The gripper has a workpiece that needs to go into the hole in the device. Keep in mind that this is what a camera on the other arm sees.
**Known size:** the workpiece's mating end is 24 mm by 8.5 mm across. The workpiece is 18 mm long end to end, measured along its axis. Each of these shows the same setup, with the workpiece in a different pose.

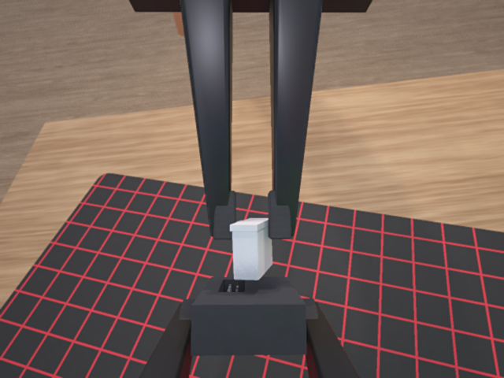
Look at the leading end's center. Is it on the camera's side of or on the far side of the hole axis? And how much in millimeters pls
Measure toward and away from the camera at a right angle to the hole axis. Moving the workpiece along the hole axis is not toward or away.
5.2 mm to the camera's side
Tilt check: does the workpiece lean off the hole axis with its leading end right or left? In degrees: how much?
2° right
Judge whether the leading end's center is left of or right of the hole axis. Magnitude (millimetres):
7.9 mm right

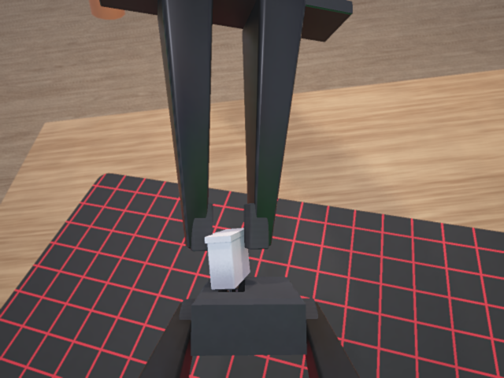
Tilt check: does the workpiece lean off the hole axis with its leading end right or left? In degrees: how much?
5° right
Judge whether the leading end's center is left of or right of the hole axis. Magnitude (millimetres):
0.2 mm left

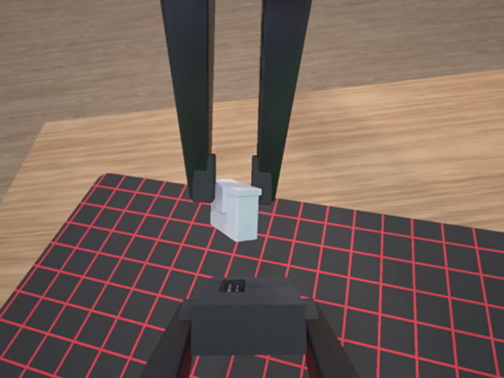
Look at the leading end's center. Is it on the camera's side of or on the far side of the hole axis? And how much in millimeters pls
0.1 mm to the far side
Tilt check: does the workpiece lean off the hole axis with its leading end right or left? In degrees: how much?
1° left
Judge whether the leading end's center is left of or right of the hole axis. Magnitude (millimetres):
0.2 mm left
